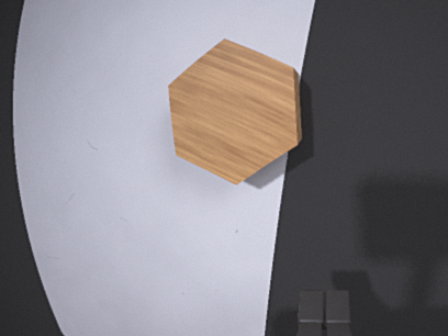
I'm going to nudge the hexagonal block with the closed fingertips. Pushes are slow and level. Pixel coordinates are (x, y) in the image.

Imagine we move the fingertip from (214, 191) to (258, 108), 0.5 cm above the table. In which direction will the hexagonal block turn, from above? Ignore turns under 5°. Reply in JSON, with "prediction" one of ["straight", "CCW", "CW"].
{"prediction": "CCW"}
